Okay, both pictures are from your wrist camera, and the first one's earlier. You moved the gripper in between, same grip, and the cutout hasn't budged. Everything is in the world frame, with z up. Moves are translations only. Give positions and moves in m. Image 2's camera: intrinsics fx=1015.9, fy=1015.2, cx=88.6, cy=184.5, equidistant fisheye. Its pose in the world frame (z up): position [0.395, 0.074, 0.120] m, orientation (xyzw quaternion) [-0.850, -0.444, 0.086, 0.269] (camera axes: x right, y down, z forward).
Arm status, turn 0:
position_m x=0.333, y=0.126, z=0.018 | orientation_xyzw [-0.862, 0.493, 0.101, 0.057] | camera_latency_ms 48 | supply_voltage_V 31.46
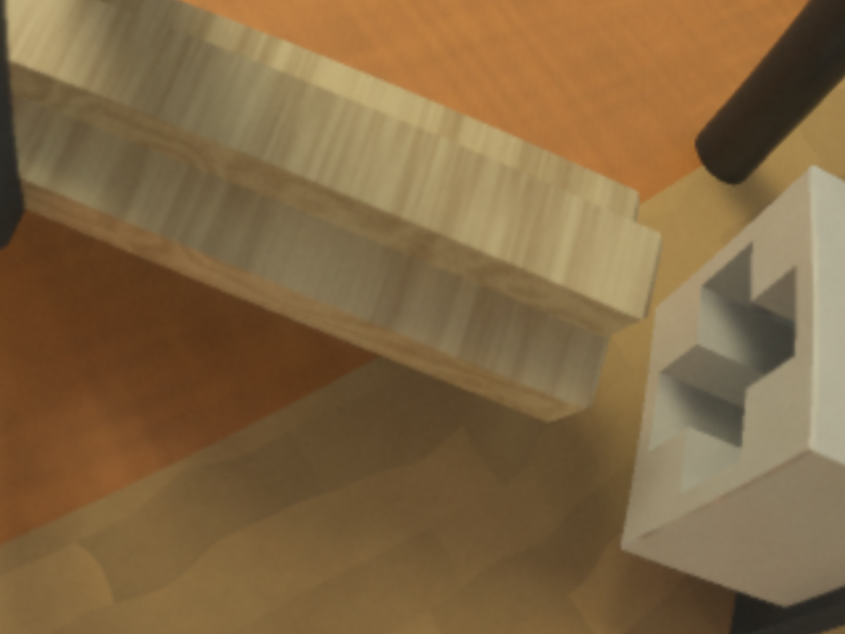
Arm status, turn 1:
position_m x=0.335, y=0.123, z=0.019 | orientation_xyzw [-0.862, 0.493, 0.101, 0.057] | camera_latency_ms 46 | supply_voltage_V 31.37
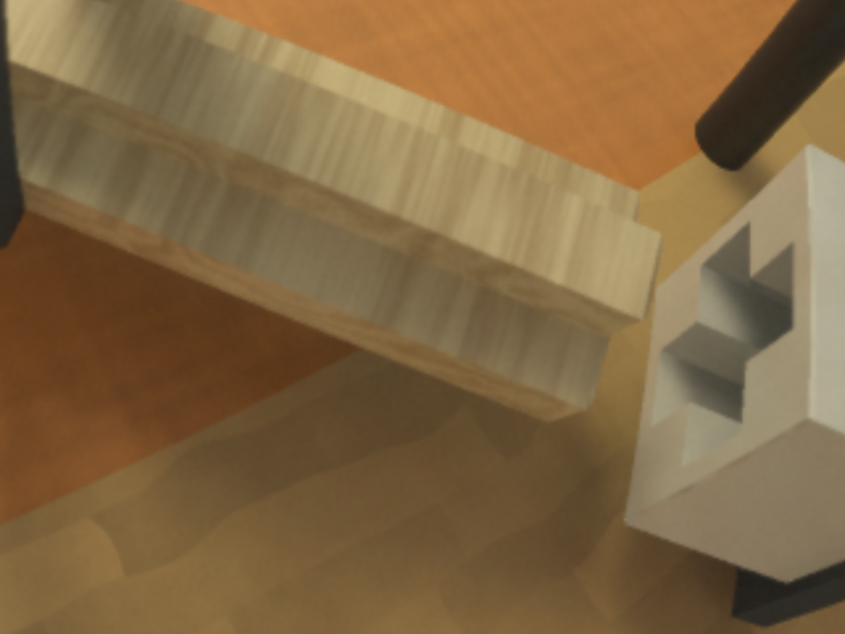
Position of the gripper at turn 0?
x=0.333, y=0.126, z=0.018
